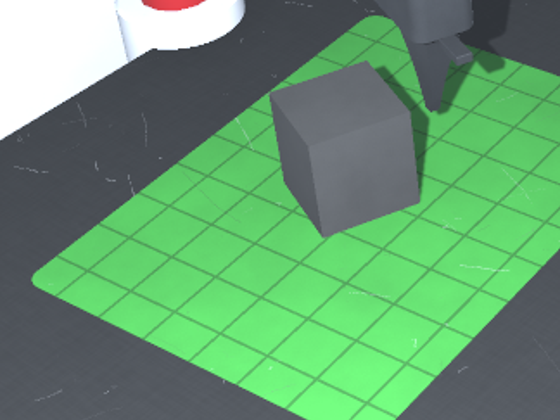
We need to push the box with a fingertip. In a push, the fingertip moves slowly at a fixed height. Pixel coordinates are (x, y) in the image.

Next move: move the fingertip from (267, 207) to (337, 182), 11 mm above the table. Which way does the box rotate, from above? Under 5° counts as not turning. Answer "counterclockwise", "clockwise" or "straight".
straight
